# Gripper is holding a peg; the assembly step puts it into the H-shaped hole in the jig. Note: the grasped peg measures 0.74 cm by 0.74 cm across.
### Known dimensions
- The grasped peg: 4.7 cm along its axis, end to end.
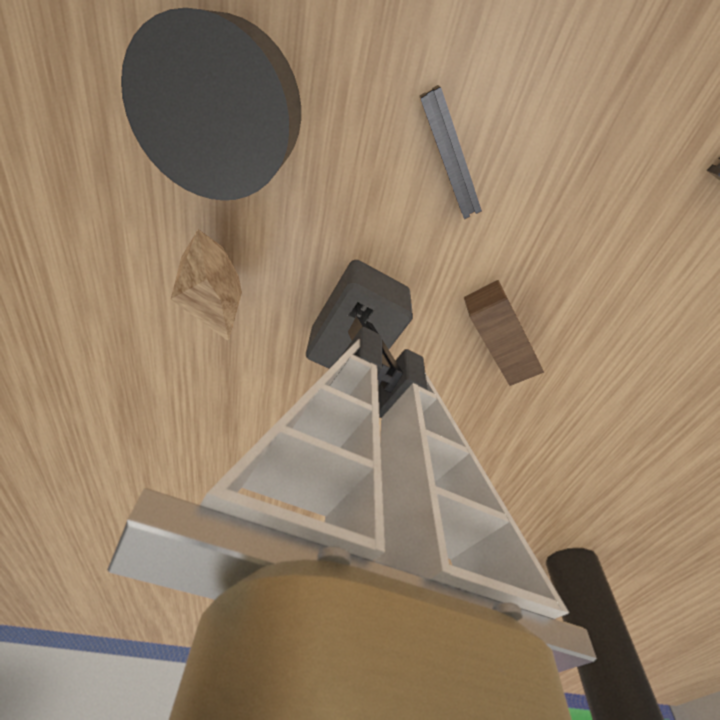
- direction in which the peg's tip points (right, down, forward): [-0.17, -0.40, 0.90]
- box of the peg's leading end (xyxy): [347, 316, 372, 338]
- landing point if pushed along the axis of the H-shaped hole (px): (361, 310)

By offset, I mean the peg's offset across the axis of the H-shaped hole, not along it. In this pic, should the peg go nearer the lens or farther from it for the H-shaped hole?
Farther
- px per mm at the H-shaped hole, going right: 2.3
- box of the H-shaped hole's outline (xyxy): [348, 303, 373, 322]
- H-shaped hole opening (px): (360, 313)

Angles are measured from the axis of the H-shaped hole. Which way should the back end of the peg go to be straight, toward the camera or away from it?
Away from the camera, by 15°.

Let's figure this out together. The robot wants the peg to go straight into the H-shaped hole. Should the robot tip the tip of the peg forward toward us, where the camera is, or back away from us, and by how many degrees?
Forward toward us, 15 degrees.

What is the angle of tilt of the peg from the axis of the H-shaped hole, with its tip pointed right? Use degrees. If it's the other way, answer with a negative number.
-11
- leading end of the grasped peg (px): (359, 327)
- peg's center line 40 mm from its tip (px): (382, 369)
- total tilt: 19 degrees
